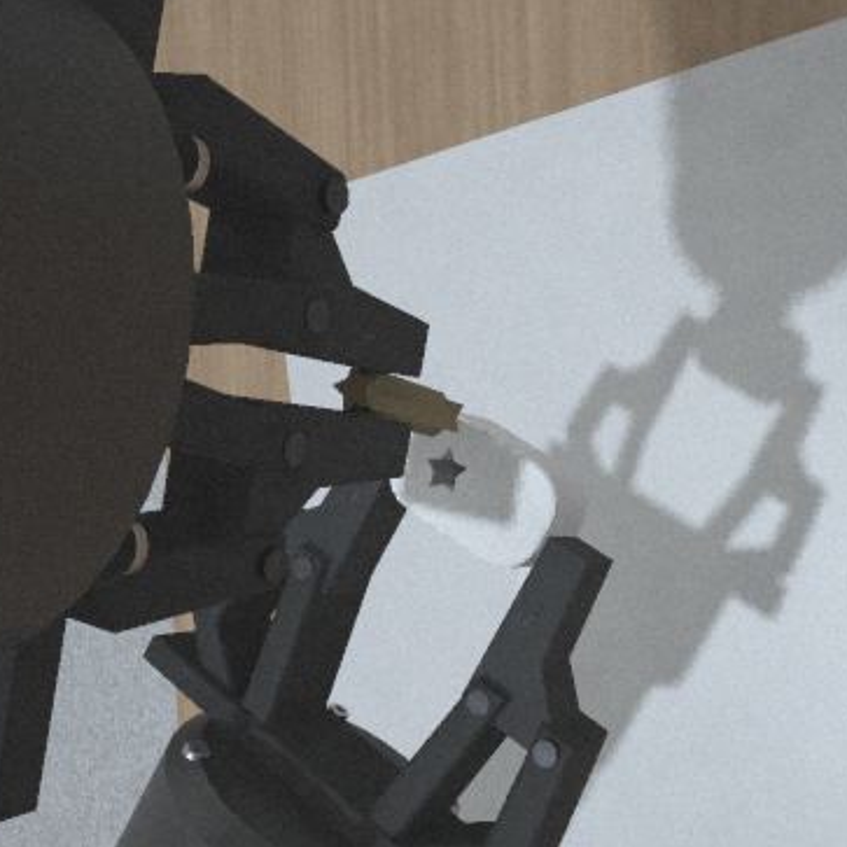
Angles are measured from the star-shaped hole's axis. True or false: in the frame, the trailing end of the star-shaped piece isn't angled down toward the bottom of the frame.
True
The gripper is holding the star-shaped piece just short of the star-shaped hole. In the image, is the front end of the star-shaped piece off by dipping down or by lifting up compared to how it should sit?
down
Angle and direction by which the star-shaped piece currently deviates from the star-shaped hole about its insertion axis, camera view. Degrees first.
19.4° counterclockwise
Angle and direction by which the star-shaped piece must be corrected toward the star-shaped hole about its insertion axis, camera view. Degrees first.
19.4° clockwise
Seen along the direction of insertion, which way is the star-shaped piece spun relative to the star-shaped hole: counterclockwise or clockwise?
It's spun counterclockwise.
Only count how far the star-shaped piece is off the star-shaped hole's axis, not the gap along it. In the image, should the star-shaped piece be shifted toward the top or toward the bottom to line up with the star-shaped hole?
Toward the bottom
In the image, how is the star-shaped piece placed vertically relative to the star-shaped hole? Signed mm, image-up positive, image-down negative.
+9.8 mm
